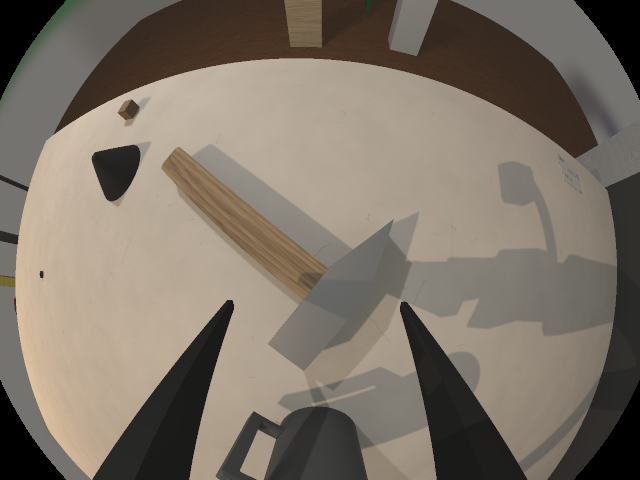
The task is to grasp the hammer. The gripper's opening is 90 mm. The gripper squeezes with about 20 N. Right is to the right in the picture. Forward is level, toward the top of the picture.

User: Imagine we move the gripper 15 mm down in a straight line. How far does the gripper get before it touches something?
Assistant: All the way
